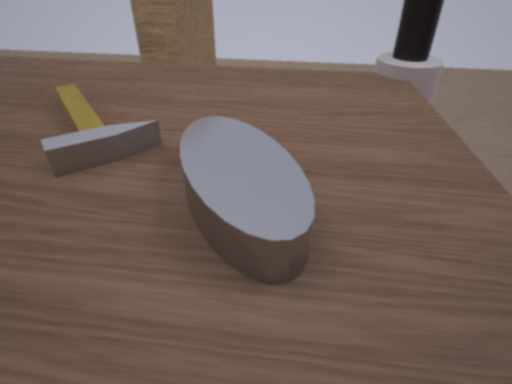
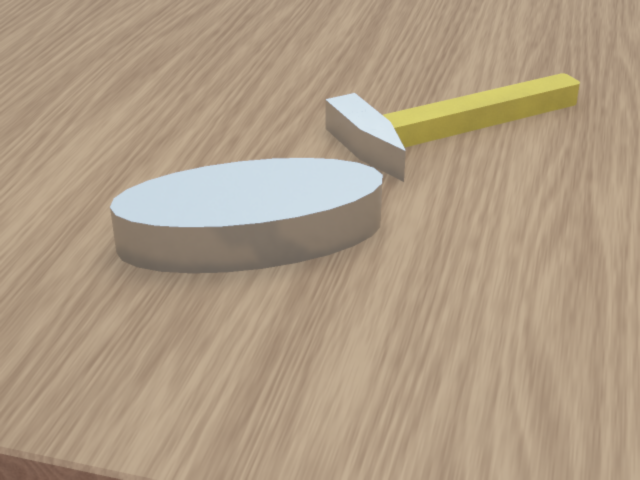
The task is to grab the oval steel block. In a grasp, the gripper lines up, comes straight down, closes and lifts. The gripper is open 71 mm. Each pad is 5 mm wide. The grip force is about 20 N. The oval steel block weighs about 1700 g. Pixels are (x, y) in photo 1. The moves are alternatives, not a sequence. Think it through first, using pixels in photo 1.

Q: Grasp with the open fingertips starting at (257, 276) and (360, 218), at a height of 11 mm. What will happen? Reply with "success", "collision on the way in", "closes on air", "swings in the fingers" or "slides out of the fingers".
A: Way in: clear.
The fingers overlap it by 18 mm from their tips.
They meet a corner or a slope.
That's too steep for friction to hold.
Answer: slides out of the fingers

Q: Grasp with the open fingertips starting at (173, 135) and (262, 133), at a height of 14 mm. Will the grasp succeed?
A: Way in: clear.
The fingers overlap it by 14 mm from their tips.
They meet a corner or a slope.
That's too steep for friction to hold.
Answer: No
